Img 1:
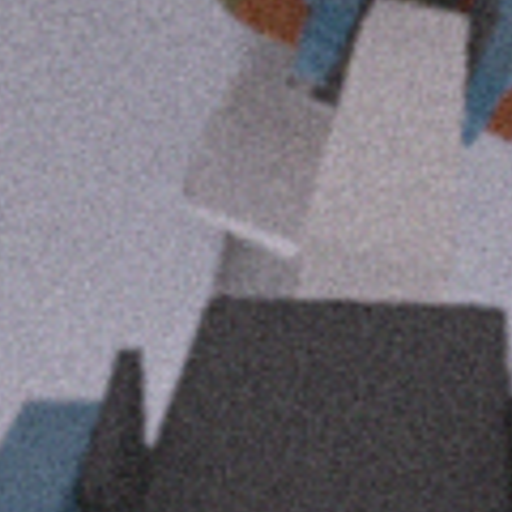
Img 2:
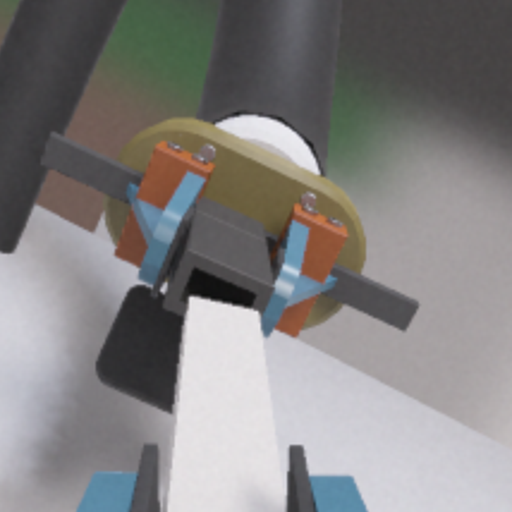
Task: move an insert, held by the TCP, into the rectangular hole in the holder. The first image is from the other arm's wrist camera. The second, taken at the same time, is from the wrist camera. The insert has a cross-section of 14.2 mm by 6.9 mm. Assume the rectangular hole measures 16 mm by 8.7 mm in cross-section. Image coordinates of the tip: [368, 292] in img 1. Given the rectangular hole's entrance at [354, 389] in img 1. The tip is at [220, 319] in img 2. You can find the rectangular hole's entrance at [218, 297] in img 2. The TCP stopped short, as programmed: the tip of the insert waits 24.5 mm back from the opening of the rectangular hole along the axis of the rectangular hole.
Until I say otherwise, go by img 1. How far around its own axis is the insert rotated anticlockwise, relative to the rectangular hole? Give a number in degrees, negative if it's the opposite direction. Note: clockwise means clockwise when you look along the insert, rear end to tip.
11
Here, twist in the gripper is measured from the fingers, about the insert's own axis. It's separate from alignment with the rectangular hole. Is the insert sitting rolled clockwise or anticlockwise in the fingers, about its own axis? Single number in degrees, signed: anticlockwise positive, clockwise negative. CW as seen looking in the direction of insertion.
-12
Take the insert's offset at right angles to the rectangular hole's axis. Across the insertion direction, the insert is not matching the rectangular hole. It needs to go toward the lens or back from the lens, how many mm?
Toward the lens, 2.6 mm.
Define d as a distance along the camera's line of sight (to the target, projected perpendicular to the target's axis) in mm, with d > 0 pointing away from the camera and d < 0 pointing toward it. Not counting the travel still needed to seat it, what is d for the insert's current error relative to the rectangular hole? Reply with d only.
2.6
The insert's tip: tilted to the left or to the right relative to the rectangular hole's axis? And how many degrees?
Left, 1 degree
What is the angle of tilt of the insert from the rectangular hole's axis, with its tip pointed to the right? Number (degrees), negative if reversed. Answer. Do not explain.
-1
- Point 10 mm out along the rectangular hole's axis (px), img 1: [362, 334]
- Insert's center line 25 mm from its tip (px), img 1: [384, 197]
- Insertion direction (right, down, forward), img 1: [-0.09, 0.45, -0.89]
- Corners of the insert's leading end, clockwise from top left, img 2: [192, 299], [254, 312], [248, 338], [187, 325]
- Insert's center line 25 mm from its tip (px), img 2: [220, 361]
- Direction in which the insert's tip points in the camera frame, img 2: [0.00, -0.44, 0.90]
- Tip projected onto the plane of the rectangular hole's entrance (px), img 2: [221, 286]
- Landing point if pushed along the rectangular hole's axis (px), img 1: [349, 418]
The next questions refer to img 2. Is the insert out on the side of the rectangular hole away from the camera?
No
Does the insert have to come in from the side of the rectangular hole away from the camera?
No
